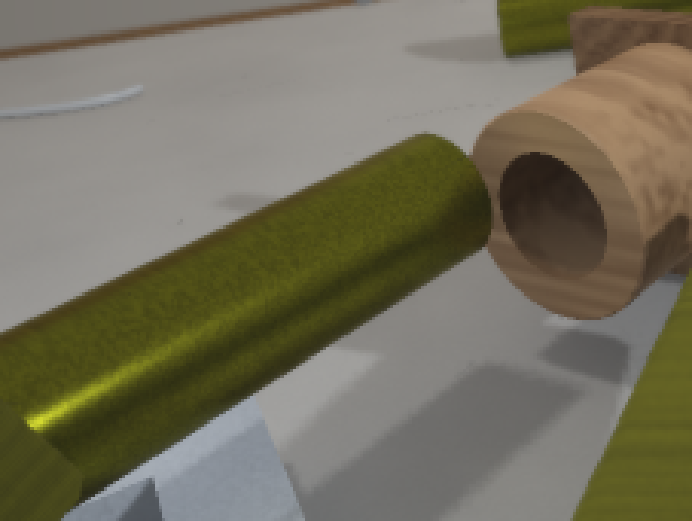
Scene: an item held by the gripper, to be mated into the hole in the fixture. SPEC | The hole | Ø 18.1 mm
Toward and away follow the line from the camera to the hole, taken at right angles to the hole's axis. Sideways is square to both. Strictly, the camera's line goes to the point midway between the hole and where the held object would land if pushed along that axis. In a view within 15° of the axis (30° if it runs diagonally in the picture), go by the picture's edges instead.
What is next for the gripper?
Move the item 10 mm down in the image and 10 mm towards the camera. Then push it straight in.

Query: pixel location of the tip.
(442, 195)

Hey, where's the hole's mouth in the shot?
(551, 217)

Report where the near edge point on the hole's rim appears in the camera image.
(593, 193)

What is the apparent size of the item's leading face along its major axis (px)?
133

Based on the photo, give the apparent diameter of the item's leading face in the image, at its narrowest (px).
84

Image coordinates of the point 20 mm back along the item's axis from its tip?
(313, 266)

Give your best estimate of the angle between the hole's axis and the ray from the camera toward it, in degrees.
49

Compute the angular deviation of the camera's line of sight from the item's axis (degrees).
53

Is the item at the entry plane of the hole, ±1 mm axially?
no

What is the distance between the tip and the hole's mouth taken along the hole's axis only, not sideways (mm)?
5

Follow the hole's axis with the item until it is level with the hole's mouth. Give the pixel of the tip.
(470, 179)
